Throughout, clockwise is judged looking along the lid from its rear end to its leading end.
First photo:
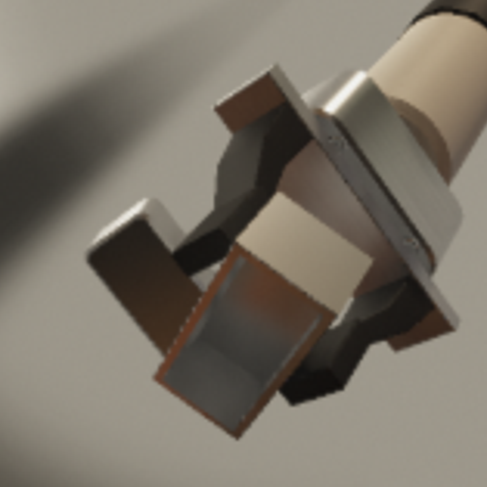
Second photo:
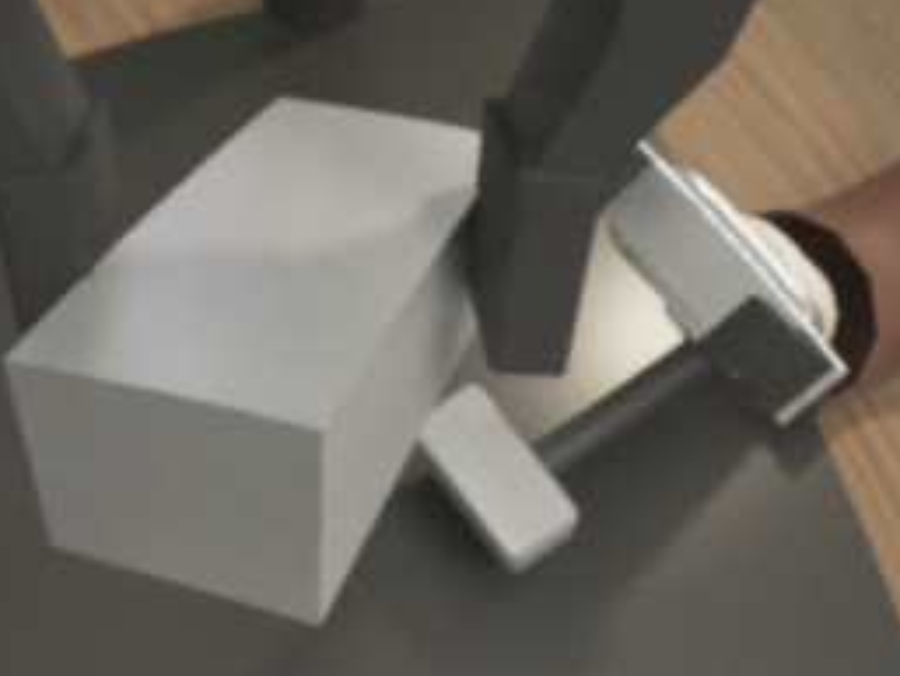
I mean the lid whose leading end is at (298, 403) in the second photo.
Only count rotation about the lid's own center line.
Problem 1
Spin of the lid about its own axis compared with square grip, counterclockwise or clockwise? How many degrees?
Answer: 23° clockwise
